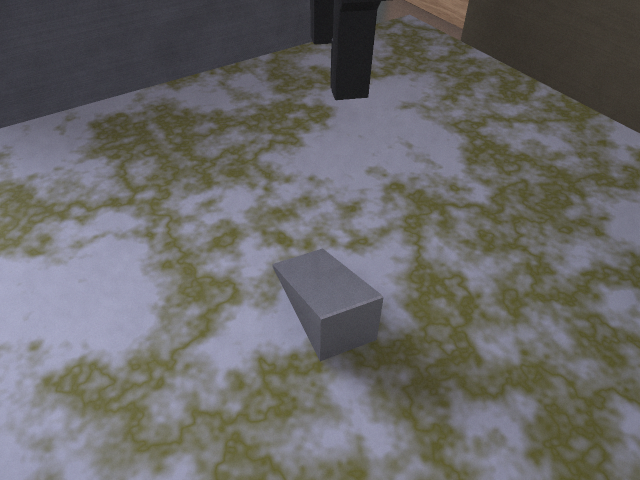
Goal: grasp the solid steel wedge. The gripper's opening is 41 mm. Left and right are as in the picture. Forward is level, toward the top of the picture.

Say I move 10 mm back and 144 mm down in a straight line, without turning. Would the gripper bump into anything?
Yes
